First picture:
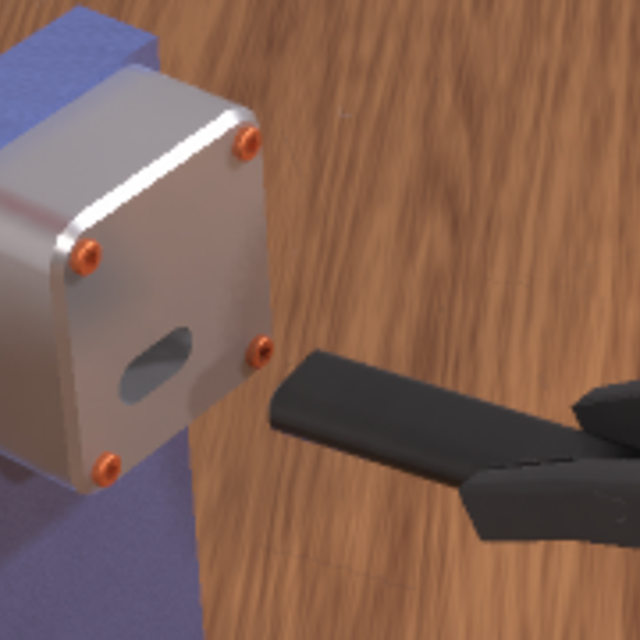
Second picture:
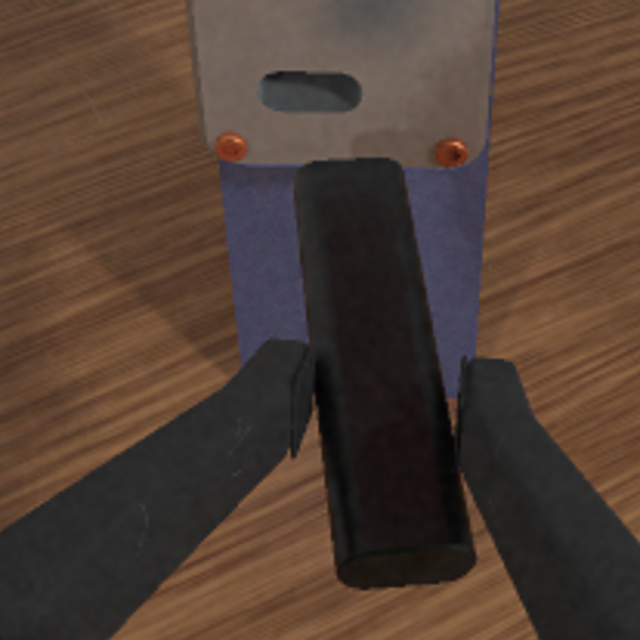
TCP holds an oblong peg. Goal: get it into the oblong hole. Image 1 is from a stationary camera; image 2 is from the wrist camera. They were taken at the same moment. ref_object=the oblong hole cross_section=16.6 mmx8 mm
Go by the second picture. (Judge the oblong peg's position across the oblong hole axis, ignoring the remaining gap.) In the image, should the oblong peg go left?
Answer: Yes
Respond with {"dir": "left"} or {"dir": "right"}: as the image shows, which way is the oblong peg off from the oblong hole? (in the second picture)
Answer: {"dir": "right"}
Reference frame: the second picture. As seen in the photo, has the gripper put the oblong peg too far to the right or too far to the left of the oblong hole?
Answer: It has put it too far to the right.
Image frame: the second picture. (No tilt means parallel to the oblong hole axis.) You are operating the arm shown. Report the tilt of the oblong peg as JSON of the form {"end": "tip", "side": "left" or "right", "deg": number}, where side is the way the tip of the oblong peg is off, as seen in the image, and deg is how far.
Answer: {"end": "tip", "side": "left", "deg": 9}
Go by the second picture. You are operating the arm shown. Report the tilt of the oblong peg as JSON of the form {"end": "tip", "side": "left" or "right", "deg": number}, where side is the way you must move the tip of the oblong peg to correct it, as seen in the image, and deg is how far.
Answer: {"end": "tip", "side": "right", "deg": 9}
